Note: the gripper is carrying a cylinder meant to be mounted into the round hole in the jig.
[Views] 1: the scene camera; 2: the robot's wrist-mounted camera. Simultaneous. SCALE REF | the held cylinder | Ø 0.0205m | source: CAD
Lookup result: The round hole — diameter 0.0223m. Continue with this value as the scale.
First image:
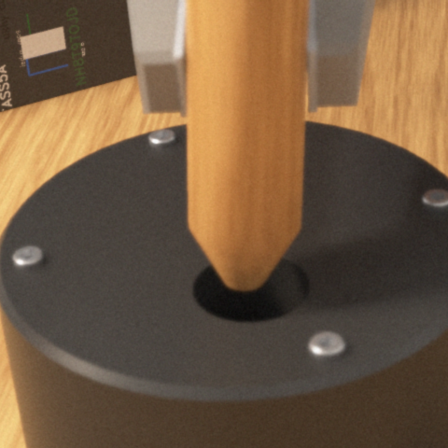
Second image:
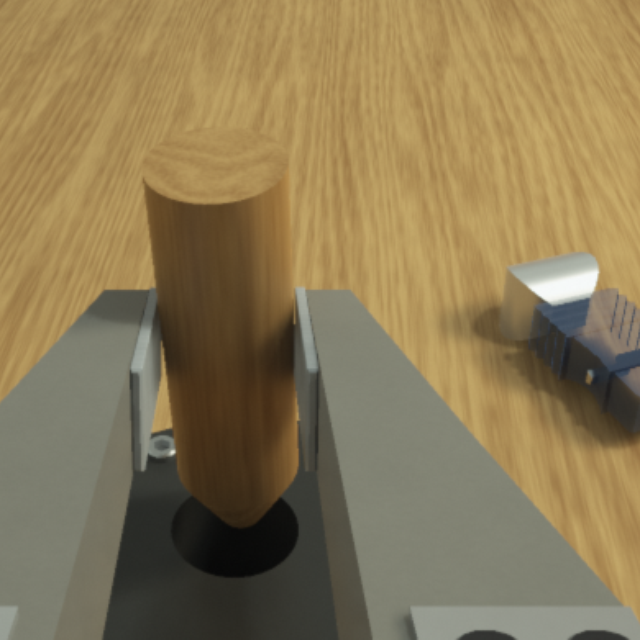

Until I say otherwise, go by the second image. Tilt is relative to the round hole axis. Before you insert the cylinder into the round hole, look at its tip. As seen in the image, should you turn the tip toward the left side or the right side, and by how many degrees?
The left side, 3.0 degrees
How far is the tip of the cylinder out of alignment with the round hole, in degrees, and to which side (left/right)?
3.0 degrees, right
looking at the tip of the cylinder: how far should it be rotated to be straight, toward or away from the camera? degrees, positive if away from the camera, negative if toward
-4.4°
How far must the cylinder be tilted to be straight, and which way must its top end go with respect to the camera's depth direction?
4.4 degrees, top end away from the camera
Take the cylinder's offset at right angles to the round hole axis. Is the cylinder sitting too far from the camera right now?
Yes
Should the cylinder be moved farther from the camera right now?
No
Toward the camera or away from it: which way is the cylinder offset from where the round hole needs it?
Away
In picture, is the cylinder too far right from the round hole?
Yes
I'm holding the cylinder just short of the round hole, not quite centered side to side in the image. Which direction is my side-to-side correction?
Leftward.
